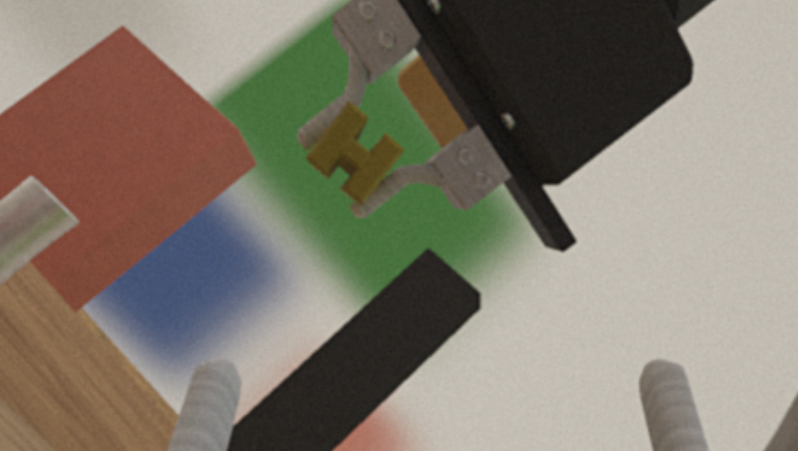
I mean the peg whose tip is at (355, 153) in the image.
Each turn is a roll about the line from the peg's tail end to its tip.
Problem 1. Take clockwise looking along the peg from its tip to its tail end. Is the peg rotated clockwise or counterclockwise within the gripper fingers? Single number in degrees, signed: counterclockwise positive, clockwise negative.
14

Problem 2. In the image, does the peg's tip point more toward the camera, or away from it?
toward

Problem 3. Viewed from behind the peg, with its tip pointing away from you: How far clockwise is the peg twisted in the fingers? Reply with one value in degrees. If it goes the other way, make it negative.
14
